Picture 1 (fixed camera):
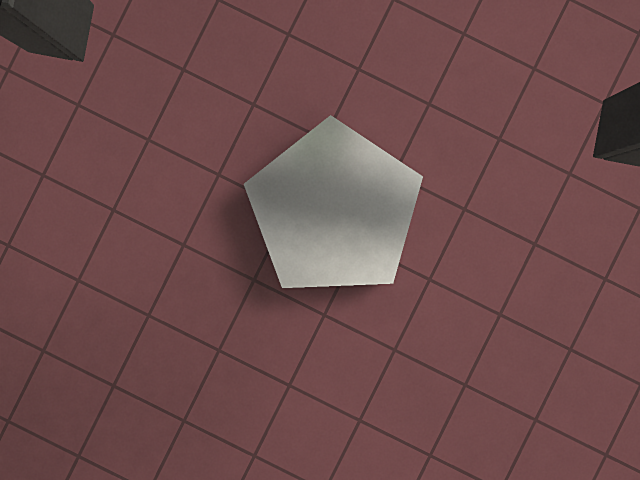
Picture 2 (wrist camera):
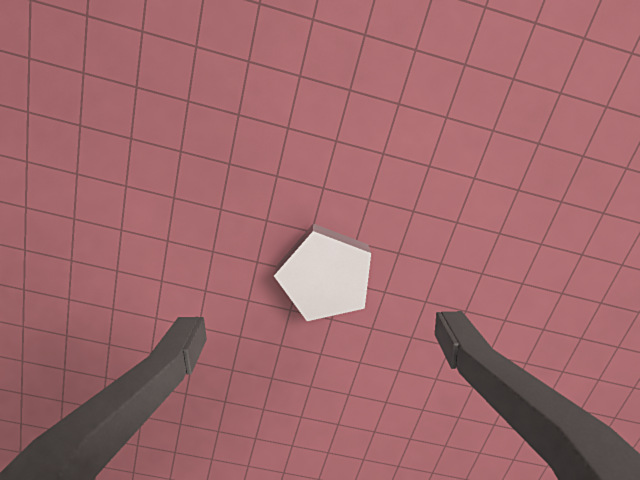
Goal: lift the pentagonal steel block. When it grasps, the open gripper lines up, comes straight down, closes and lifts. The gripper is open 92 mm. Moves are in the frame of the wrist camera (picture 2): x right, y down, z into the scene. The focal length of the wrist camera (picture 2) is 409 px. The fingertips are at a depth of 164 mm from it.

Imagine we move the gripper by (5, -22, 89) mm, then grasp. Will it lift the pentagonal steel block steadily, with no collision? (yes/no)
yes
